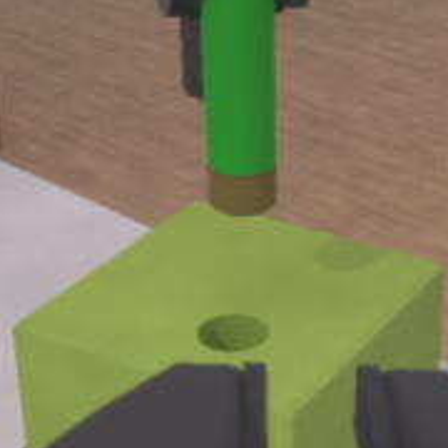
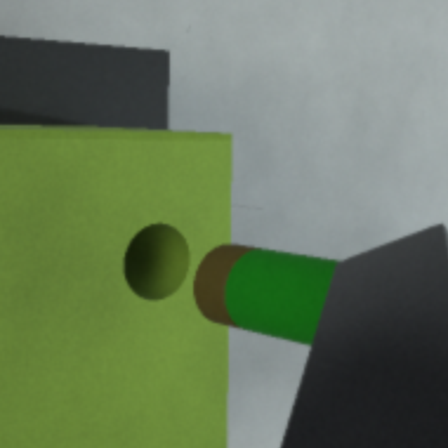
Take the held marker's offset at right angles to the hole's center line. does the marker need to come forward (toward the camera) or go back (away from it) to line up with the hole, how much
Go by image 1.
forward, 5 mm
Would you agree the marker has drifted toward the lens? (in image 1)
No
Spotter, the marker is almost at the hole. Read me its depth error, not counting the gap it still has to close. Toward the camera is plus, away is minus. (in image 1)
-5 mm
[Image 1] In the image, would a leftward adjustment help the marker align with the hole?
Yes
